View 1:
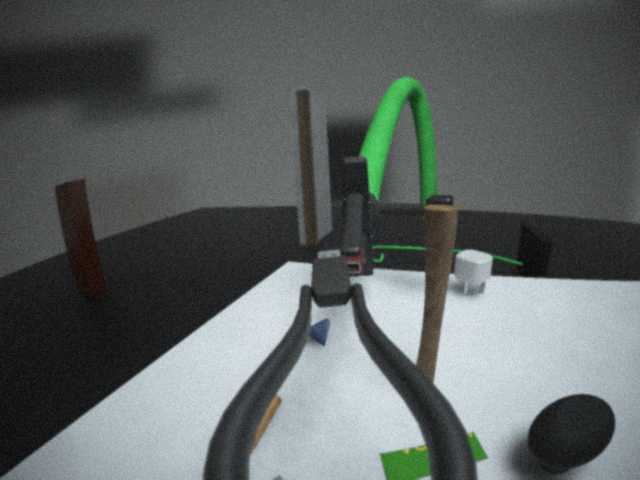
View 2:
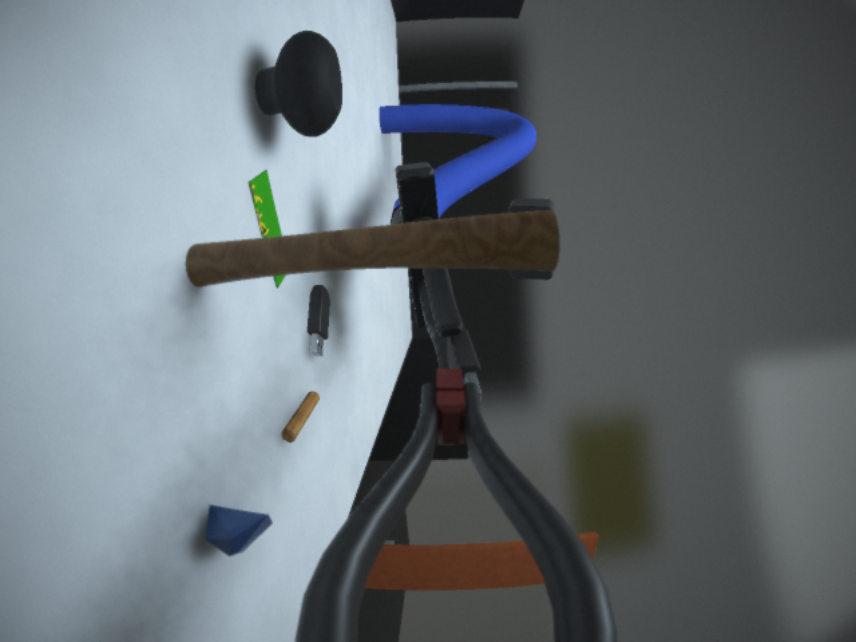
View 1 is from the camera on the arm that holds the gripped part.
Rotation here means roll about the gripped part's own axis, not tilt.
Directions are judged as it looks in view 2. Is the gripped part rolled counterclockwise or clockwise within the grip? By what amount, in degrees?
Clockwise, 5 degrees
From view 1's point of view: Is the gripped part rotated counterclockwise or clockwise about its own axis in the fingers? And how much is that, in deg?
Counterclockwise, 5 degrees
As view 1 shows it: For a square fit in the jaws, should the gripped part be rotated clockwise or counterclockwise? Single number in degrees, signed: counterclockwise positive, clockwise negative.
-5
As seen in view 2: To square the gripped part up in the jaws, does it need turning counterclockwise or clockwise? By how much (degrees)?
Counterclockwise, 5 degrees
